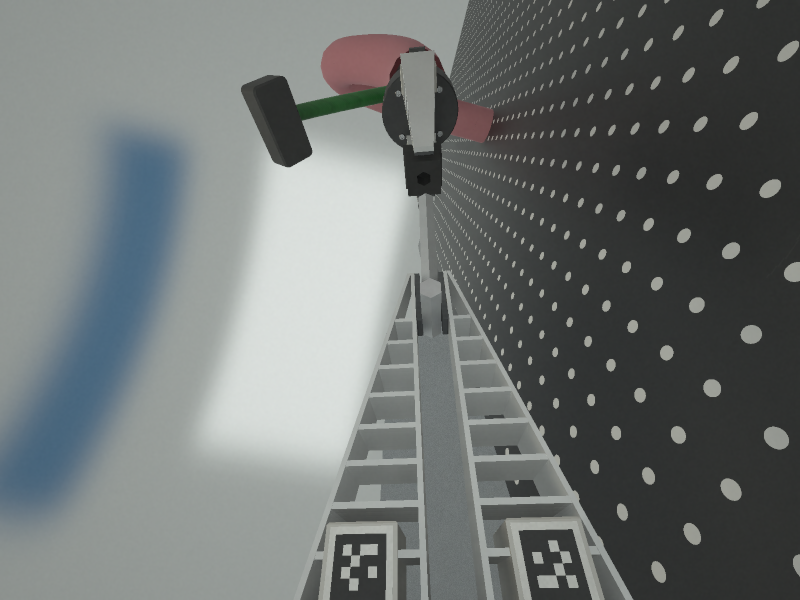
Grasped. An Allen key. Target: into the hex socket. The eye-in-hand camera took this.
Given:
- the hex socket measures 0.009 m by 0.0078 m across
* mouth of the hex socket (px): (423, 178)
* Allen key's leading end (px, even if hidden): (425, 198)
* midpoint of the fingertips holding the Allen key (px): (428, 281)
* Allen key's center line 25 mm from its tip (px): (427, 234)
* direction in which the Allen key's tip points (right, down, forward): [0.01, -0.83, 0.56]
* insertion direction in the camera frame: [0.01, -0.70, 0.72]
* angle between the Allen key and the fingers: 7.9°
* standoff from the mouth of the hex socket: 30.7 mm
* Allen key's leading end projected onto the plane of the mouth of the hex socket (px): (423, 172)
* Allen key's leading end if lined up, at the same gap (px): (425, 205)

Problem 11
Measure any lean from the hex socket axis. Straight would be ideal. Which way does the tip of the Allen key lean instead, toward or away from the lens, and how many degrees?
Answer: Toward the lens, 11.7°

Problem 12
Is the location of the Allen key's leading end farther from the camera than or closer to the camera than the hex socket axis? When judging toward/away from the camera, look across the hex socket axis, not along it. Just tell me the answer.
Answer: closer

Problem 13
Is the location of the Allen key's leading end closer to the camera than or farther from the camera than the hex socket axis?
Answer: closer

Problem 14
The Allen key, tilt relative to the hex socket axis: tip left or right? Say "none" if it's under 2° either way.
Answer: none
